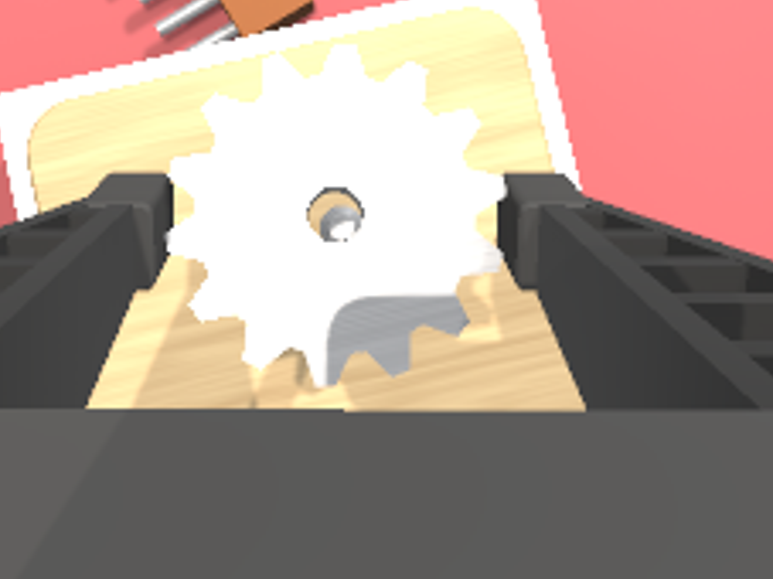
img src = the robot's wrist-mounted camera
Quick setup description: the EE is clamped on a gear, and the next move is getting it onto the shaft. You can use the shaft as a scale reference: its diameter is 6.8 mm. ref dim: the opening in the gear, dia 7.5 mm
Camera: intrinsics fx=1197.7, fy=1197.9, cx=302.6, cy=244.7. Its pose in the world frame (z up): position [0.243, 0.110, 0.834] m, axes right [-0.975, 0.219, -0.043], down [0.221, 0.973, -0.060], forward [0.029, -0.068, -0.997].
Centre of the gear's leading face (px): [334, 219]
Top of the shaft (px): [341, 227]
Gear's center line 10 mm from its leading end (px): [335, 215]
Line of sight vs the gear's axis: 3°
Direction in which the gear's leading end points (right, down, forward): [0.02, 0.03, 1.00]
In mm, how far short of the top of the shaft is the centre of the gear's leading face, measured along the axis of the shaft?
Unclear from nearly end-on: roughly 10 to 29 mm. A look from the side would help.
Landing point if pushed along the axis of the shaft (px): [336, 227]
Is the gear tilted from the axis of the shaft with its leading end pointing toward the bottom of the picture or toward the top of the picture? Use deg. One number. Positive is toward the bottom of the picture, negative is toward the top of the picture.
-2
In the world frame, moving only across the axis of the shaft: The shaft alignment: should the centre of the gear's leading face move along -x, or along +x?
-x
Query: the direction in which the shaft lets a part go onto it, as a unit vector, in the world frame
[0.00, 0.00, -1.00]
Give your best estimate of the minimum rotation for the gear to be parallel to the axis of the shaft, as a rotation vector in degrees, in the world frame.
[2, 1, 0]
